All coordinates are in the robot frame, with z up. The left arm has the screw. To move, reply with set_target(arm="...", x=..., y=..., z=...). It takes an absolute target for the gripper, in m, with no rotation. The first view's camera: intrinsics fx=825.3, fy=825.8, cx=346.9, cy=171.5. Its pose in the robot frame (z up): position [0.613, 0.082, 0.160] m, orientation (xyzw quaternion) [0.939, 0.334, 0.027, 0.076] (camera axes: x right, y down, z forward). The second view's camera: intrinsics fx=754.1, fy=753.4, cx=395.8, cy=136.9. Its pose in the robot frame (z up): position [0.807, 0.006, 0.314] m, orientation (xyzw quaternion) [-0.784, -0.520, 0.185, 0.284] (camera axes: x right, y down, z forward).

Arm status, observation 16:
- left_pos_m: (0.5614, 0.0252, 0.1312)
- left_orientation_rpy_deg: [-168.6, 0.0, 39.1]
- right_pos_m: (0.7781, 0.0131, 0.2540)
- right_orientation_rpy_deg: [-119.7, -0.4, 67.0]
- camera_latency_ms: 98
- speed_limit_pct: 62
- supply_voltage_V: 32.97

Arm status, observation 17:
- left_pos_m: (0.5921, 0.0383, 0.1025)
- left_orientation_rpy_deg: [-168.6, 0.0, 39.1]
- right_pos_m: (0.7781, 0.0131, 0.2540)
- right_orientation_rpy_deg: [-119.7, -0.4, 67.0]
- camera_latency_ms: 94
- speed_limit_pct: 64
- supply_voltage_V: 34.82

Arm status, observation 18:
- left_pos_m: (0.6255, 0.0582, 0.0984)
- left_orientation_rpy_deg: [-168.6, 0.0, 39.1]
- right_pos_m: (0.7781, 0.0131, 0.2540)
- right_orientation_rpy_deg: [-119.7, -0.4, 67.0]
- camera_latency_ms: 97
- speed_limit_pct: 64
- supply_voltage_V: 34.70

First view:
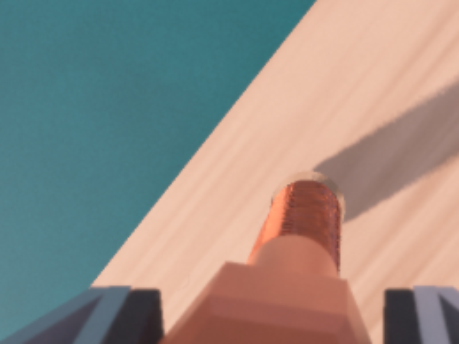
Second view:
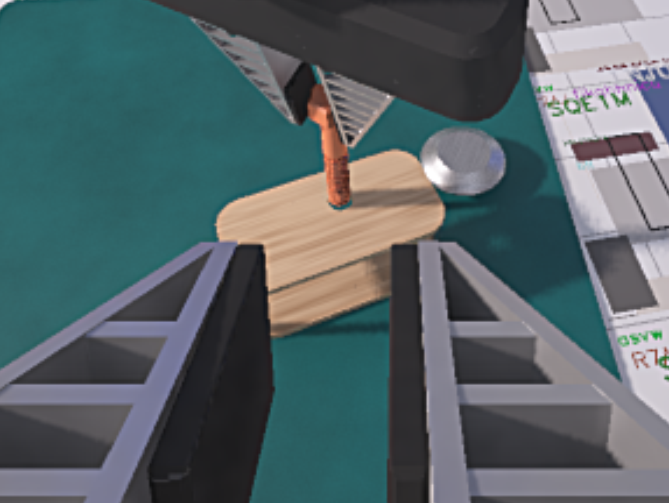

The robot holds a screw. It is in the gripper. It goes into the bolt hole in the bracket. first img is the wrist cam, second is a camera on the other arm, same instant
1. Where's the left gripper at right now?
(0.6255, 0.0582, 0.0984)
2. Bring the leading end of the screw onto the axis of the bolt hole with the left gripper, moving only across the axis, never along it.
set_target(arm="left", x=0.6254, y=0.0584, z=0.0984)
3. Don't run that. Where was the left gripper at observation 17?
(0.5921, 0.0383, 0.1025)
